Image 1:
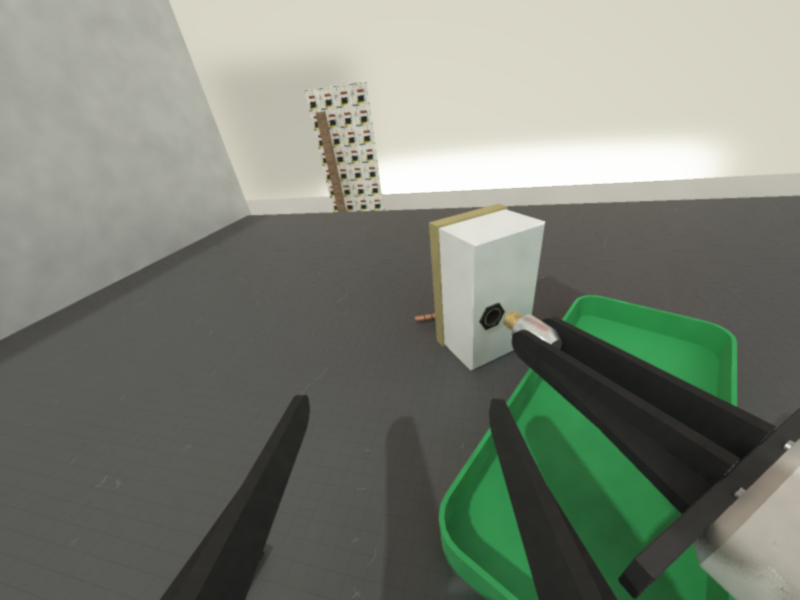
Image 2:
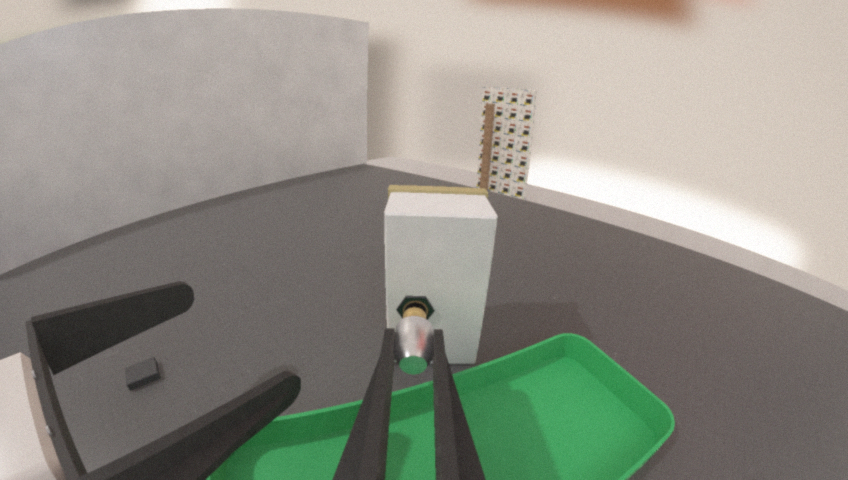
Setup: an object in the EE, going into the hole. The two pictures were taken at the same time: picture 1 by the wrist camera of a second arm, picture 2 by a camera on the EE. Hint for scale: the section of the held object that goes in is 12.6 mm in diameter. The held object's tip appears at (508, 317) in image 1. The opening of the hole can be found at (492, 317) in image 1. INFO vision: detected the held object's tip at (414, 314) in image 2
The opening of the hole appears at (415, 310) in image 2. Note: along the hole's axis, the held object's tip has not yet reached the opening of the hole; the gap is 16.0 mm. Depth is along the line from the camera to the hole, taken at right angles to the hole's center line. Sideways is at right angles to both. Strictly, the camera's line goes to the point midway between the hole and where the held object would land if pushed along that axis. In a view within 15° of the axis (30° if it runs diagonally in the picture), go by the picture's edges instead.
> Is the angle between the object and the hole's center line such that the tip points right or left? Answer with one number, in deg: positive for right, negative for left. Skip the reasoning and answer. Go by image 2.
0
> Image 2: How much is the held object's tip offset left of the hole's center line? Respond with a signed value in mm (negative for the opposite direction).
0.3
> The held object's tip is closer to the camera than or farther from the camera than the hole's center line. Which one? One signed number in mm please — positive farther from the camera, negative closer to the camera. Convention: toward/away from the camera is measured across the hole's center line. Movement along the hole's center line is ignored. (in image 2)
-9.1
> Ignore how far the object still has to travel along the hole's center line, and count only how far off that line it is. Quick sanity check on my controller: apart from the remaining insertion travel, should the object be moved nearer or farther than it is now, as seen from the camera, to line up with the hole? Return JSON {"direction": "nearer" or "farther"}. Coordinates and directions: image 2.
{"direction": "farther"}
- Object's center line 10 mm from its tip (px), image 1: (518, 324)
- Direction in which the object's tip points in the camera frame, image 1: [-0.45, -0.46, 0.76]
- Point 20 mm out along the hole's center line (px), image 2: (414, 331)
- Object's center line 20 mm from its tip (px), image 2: (414, 338)
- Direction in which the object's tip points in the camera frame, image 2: [0.00, -0.41, 0.91]
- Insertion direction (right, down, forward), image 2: [0.00, -0.41, 0.91]
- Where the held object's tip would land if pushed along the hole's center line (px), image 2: (415, 298)
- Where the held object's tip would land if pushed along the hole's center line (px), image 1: (493, 307)
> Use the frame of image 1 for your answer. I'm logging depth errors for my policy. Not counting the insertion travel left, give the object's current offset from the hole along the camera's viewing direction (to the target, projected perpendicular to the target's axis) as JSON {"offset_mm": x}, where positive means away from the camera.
{"offset_mm": -6.7}
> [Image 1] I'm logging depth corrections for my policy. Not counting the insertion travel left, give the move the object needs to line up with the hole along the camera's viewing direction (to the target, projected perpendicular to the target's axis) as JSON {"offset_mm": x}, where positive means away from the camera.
{"offset_mm": 6.7}
